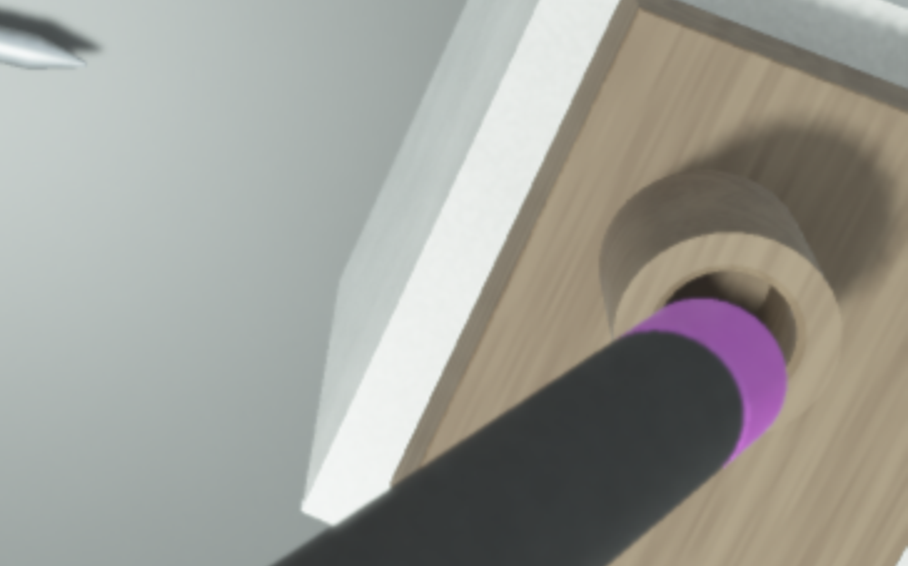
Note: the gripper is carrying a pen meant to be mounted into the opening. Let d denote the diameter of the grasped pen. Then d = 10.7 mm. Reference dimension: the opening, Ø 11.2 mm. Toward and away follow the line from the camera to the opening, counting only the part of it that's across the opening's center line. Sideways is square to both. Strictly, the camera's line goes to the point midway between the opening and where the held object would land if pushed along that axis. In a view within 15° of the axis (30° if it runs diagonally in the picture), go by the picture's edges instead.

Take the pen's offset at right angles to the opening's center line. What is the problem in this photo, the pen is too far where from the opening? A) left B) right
A

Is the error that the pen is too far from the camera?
No

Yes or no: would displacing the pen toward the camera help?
No

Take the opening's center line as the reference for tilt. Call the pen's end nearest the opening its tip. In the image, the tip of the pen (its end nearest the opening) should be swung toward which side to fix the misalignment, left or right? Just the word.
left

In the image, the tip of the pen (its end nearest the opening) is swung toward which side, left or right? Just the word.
right

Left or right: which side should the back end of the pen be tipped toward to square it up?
Right

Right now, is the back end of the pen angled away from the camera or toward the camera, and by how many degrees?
Toward the camera, 9.0 degrees
